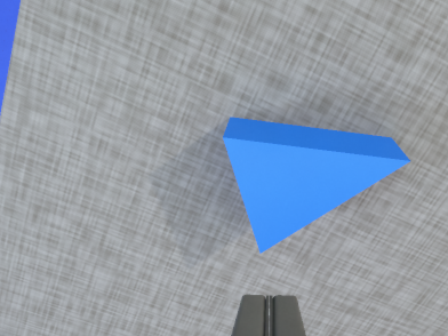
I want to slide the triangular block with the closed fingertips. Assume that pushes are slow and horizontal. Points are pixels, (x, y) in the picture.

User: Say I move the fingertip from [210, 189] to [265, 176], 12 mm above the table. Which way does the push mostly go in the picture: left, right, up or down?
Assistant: right

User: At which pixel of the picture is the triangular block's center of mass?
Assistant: [295, 172]

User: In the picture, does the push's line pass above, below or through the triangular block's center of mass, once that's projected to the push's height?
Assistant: Through it

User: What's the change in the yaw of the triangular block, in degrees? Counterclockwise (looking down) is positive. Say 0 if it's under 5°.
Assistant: 0
